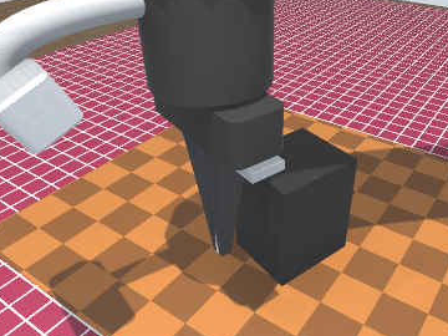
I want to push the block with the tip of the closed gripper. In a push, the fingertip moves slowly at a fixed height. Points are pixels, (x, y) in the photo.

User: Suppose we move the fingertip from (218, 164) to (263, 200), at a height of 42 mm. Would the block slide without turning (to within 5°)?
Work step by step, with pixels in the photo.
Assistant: In the photo, it goes mostly right.
The center of mass is at (292, 204).
The push's line passes below the center of mass.
Pushing right, below the center of mass, turns it counterclockwise.
Answer: No.
